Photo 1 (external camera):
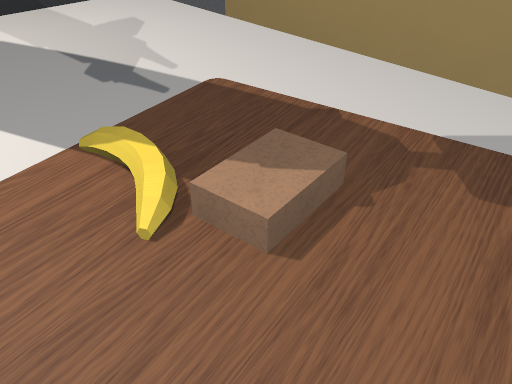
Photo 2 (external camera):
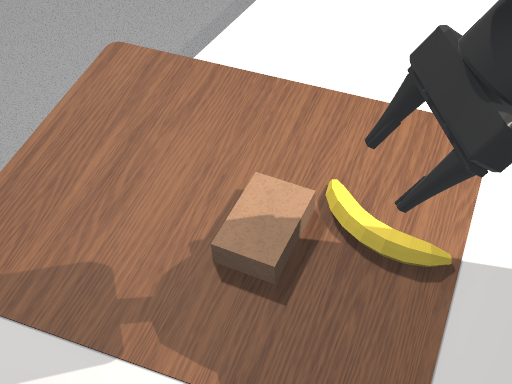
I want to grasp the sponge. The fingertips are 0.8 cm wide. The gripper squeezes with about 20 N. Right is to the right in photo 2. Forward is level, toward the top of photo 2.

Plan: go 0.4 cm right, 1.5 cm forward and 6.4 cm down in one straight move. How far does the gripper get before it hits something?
All the way
